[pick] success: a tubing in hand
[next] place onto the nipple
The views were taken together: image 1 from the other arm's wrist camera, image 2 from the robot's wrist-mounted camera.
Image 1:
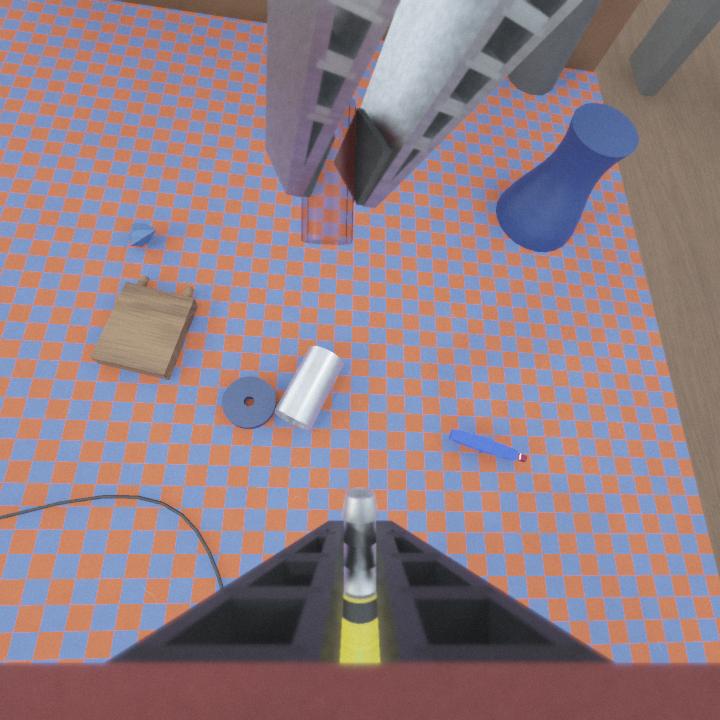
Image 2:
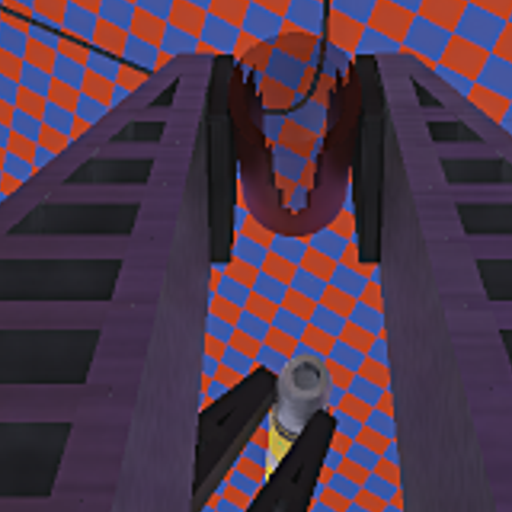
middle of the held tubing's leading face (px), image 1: (327, 242)
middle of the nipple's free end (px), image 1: (360, 493)
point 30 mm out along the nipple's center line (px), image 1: (360, 380)
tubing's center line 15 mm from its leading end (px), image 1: (327, 181)
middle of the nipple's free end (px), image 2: (306, 376)
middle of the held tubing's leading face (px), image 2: (294, 185)
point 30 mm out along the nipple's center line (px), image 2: (315, 330)
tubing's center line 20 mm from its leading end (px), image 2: (294, 135)
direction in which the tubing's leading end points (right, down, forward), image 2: [0.00, 0.40, 0.92]
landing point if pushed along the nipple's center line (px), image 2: (281, 324)
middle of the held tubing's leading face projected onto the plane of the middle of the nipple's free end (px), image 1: (328, 485)

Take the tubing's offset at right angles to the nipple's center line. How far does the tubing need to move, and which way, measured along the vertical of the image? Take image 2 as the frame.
9.0 mm toward the bottom

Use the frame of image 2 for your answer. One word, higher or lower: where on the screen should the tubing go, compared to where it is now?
lower

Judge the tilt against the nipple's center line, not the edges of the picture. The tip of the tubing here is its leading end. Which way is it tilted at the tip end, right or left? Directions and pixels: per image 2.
right

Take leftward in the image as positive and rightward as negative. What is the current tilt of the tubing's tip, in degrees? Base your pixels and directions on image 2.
-2.0°

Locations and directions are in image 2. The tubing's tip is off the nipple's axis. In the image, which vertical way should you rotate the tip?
Down
